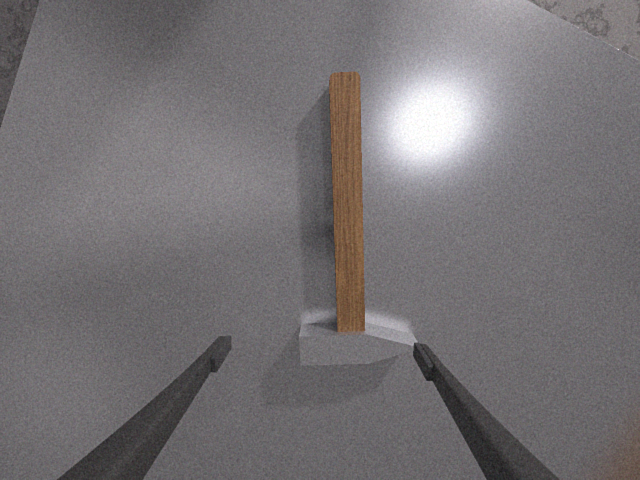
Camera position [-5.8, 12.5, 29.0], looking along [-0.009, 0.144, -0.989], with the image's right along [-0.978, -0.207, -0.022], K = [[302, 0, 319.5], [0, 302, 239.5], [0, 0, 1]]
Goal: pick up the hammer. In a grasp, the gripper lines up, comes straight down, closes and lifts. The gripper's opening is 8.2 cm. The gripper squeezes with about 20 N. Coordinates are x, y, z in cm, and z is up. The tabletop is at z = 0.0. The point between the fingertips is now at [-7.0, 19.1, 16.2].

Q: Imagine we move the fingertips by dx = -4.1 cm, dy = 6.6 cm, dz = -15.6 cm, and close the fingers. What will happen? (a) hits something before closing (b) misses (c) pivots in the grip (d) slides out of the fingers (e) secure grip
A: a

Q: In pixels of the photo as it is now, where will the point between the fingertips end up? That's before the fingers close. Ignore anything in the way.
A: [350, 338]

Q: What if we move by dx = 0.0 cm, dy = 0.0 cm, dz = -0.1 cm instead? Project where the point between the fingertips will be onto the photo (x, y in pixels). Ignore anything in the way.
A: [321, 344]

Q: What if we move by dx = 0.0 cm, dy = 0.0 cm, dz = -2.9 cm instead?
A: [322, 319]

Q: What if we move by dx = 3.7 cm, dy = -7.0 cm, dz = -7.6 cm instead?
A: [291, 182]

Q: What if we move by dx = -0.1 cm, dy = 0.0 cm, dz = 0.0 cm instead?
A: [323, 345]

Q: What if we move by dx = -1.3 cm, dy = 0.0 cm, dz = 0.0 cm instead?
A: [350, 351]

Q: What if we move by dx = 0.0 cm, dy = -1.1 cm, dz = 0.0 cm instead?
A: [327, 322]

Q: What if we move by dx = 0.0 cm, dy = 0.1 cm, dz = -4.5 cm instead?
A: [322, 310]
